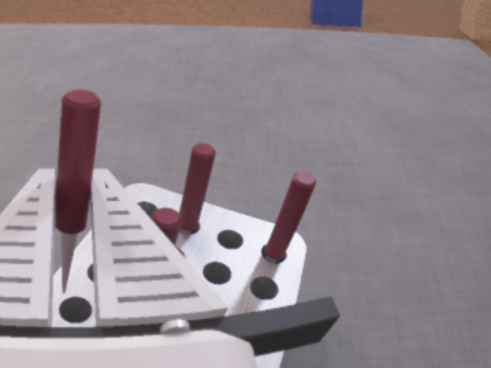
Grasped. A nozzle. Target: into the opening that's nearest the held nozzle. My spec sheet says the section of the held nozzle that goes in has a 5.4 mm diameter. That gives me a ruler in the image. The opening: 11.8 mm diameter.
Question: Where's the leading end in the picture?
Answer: [63, 292]

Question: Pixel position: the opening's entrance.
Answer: [75, 309]

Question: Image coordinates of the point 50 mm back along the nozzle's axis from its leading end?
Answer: [75, 169]

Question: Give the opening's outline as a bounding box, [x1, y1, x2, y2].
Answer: [58, 296, 92, 323]

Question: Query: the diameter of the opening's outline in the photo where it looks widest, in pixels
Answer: 34 px

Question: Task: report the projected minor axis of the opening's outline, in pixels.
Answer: 27 px

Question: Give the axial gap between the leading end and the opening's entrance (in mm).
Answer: 12 mm

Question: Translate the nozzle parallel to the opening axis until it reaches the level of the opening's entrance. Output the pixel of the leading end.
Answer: [64, 311]

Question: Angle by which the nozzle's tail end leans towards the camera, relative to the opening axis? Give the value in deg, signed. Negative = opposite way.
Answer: -4

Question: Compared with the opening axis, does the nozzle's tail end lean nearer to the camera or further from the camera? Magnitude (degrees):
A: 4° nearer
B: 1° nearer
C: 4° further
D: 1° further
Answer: C

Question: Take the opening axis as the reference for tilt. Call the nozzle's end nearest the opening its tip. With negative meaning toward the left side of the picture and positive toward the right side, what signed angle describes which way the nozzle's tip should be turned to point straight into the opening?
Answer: +4°

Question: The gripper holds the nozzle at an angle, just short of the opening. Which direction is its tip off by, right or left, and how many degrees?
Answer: Left, 4 degrees
